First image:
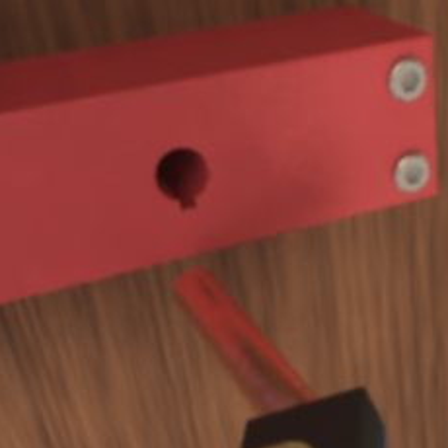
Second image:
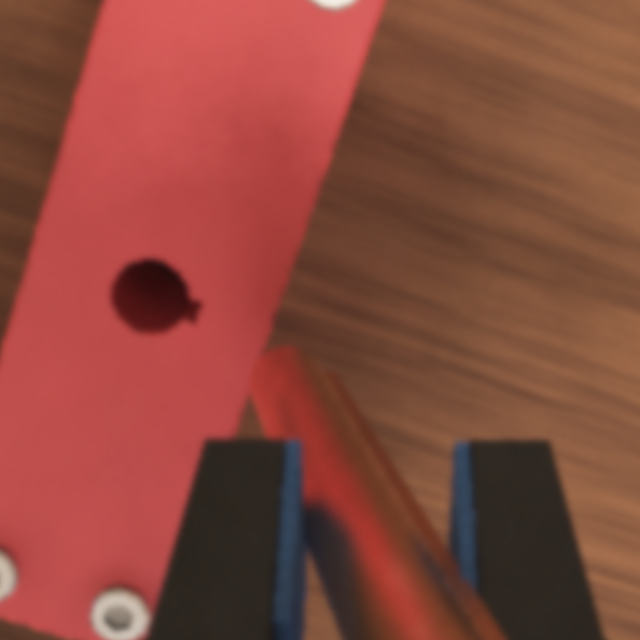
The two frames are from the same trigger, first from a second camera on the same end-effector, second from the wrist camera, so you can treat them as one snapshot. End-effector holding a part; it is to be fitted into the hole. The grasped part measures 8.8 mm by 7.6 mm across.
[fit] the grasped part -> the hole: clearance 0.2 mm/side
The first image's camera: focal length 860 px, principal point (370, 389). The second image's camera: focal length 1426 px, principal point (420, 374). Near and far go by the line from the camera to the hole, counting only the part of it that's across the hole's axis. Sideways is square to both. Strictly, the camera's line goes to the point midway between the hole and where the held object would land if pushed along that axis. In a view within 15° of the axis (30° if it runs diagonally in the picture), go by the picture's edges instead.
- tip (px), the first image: (194, 289)
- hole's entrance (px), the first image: (183, 175)
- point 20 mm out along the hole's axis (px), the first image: (222, 221)
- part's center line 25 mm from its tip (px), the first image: (269, 382)
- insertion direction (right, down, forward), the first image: [-0.42, -0.49, 0.76]
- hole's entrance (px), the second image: (150, 296)
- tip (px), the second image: (286, 381)
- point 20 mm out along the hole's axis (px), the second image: (115, 349)
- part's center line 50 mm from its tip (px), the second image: (368, 554)
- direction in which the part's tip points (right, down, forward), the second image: [-0.20, -0.23, 0.95]
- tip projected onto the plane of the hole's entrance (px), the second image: (289, 368)
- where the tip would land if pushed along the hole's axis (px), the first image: (186, 277)
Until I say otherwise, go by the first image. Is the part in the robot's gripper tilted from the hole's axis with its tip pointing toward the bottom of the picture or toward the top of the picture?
up
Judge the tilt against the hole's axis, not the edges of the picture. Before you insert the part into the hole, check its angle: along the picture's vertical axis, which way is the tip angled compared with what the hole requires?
Up
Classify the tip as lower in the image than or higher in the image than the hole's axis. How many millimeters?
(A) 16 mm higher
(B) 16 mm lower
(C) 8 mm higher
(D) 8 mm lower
B
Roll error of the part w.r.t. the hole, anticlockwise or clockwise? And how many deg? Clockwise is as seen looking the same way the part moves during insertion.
anticlockwise, 19 deg
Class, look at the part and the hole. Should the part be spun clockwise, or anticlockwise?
clockwise
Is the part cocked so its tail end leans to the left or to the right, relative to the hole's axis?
right
